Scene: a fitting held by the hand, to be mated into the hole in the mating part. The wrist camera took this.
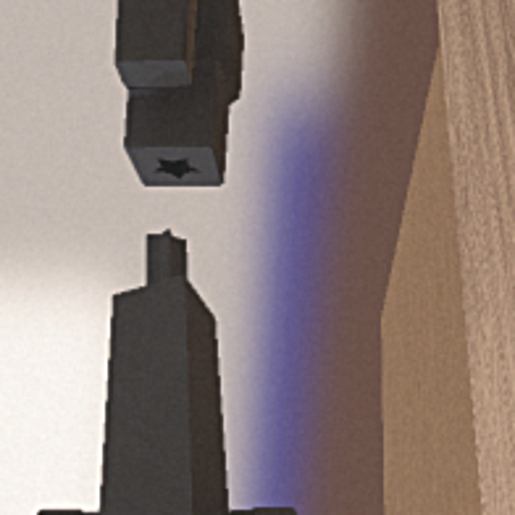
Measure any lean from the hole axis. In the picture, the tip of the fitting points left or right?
left
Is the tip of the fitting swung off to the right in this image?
No.
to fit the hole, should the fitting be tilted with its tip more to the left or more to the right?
right
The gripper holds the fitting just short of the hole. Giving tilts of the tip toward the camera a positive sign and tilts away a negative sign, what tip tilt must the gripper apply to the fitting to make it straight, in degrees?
+19°
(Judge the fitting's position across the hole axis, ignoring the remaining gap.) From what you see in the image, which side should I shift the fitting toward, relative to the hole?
The right
